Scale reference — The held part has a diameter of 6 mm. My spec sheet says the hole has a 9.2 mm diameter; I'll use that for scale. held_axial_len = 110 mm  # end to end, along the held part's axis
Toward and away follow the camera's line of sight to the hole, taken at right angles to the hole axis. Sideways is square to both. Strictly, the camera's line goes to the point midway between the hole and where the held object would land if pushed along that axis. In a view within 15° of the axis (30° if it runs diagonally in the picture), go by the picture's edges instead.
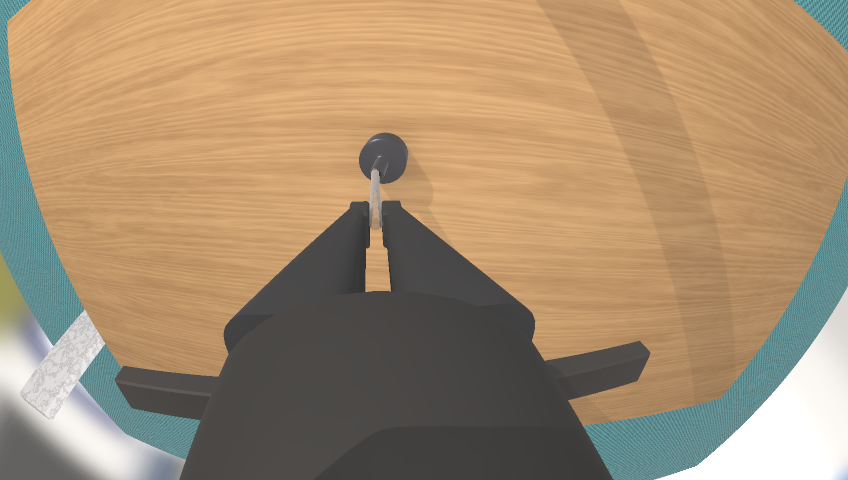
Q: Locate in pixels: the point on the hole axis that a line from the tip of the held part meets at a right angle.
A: (373, 181)
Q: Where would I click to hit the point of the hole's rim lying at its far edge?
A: (374, 180)
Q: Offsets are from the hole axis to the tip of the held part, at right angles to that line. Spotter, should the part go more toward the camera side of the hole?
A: No
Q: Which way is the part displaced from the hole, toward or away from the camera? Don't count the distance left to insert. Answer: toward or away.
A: toward
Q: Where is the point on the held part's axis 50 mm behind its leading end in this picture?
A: (375, 190)
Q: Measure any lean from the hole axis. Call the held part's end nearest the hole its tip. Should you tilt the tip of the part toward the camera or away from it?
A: toward
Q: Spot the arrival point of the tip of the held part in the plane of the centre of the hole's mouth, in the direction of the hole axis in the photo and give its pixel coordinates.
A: (377, 167)
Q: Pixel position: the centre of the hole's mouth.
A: (376, 175)
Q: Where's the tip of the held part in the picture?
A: (375, 173)
